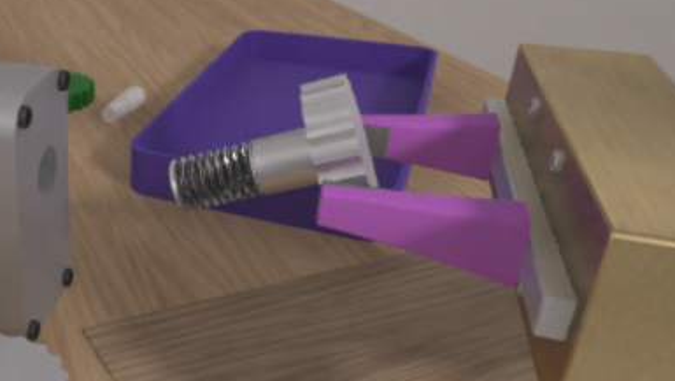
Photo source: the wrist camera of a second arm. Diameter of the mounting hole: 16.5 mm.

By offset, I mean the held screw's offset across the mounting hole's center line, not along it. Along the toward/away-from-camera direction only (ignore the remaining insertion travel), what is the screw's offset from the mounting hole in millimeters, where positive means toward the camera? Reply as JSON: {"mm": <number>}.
{"mm": 4}
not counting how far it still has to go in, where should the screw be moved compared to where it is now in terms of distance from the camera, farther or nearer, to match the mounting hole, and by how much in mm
farther, 4 mm
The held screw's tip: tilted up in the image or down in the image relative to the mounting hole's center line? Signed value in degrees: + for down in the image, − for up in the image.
+20
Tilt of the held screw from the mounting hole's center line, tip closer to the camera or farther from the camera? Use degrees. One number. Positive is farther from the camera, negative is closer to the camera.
+7
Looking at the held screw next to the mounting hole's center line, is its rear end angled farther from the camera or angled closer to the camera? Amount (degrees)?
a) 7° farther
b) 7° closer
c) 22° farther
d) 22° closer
b
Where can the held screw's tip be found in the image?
(178, 185)
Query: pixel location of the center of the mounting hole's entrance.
(47, 172)
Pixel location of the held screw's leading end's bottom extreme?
(183, 210)
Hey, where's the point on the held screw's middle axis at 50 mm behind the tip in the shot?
(358, 144)
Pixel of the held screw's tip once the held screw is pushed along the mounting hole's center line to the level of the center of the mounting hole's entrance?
(43, 166)
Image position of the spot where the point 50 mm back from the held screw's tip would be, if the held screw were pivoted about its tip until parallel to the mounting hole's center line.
(362, 212)
